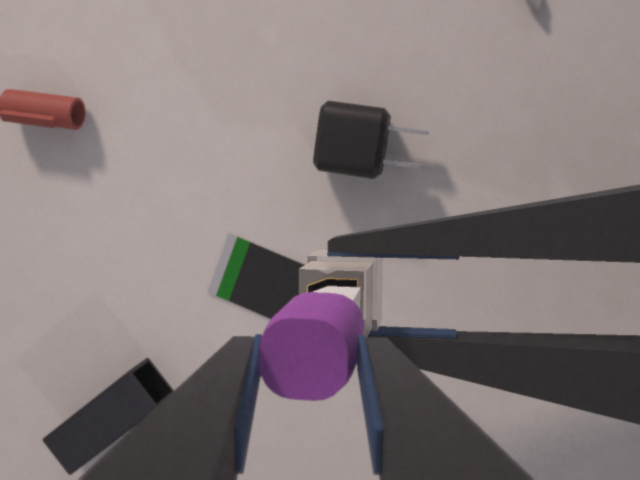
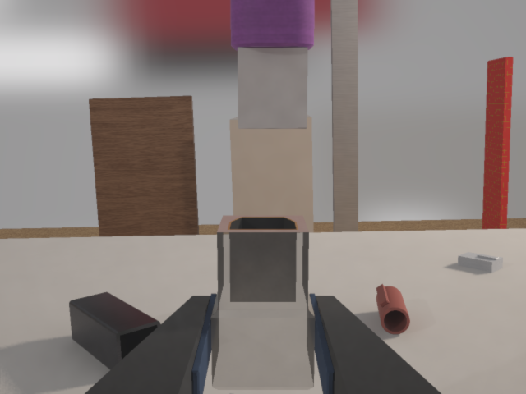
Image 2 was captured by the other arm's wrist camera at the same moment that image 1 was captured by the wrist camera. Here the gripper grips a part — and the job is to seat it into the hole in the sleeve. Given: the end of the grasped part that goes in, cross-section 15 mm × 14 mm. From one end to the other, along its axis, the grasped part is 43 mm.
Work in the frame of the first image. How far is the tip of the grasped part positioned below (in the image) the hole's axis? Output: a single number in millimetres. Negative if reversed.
-2.1

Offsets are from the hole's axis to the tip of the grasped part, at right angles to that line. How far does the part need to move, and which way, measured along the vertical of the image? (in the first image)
2.1 mm toward the bottom

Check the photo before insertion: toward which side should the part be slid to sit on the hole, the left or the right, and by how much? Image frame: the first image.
The left, 4.1 mm

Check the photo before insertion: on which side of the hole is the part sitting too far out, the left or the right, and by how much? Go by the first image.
The right, 4.1 mm

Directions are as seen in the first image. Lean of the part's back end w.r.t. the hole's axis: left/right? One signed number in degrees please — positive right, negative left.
1

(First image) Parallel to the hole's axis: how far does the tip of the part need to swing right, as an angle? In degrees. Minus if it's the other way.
1

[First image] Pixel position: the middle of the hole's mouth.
(332, 305)

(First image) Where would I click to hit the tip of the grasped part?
(333, 314)

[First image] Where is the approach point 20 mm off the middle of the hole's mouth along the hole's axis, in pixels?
(320, 319)

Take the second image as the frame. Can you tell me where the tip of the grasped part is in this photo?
(272, 127)

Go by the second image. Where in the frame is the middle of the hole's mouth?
(262, 223)

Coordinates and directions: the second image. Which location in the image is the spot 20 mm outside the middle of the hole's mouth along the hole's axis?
(262, 140)

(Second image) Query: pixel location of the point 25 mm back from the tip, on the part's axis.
(272, 13)

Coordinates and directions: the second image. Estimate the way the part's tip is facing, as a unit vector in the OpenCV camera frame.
[0.00, 0.98, 0.18]

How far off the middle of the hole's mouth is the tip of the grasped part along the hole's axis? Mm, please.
23.4 mm

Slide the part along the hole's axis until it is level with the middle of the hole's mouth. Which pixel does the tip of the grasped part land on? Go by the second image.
(272, 226)

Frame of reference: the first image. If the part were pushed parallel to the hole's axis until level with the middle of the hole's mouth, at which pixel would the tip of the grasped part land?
(345, 298)

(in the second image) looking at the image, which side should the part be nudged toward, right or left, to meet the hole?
left
